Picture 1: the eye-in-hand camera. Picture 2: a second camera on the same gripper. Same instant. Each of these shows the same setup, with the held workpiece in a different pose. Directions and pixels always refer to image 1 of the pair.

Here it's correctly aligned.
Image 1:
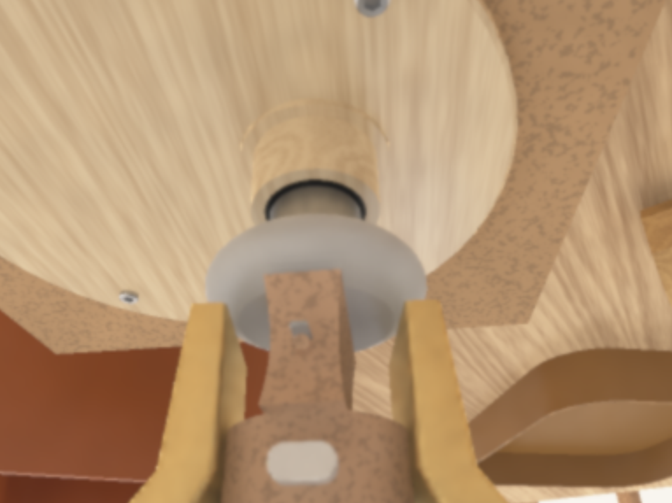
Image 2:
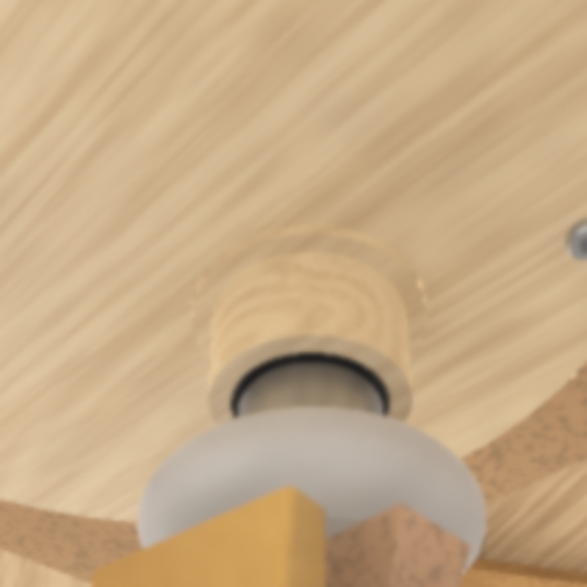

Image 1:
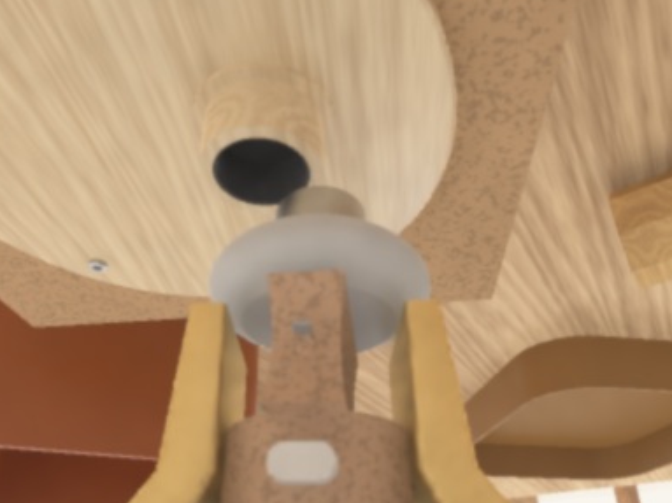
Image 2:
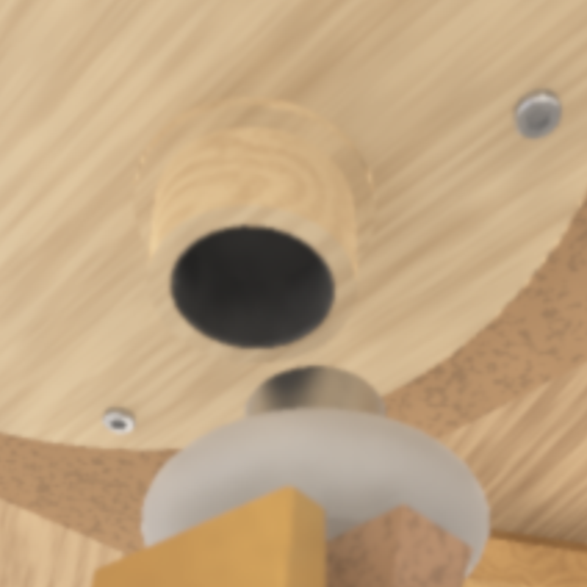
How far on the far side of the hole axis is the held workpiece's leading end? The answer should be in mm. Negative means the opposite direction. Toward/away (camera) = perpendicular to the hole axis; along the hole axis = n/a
-1

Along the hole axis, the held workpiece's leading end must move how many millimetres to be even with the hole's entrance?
8 mm

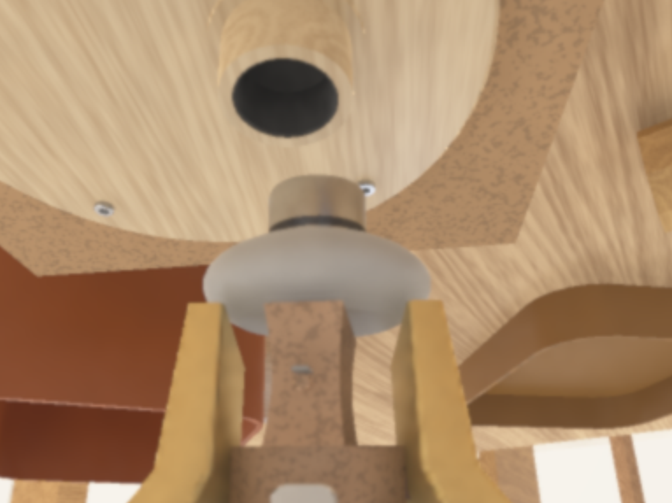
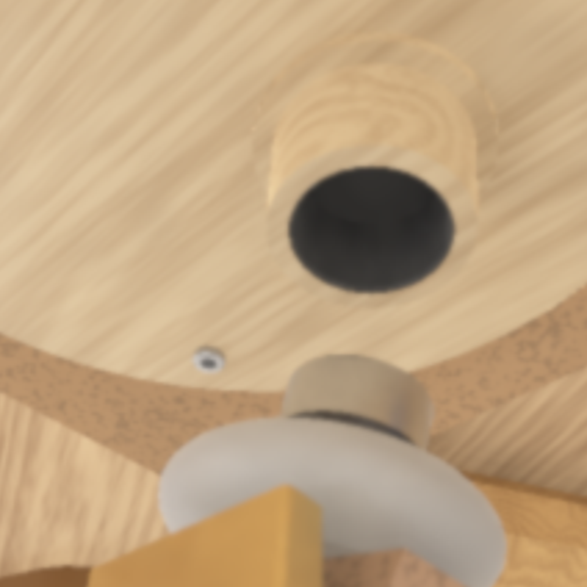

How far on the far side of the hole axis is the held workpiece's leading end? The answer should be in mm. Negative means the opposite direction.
3

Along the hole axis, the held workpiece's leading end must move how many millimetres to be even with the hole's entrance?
13 mm

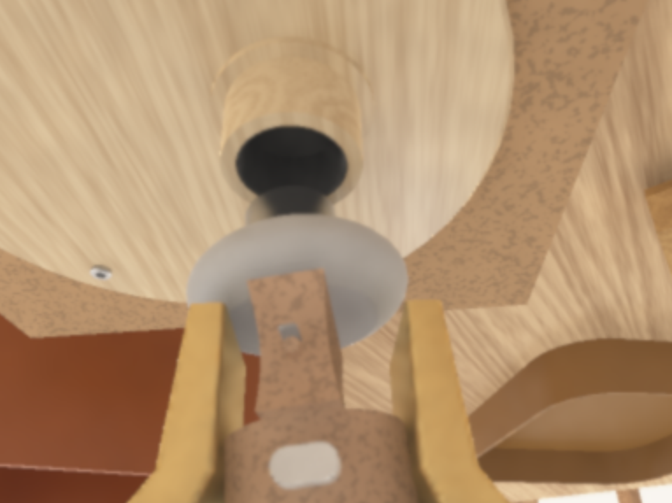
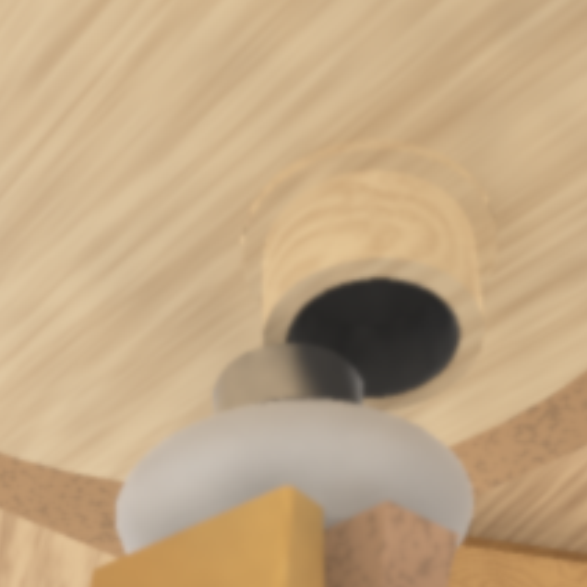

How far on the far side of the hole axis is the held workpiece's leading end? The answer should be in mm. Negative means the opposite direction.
9

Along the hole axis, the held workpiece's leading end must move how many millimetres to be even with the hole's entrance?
1 mm
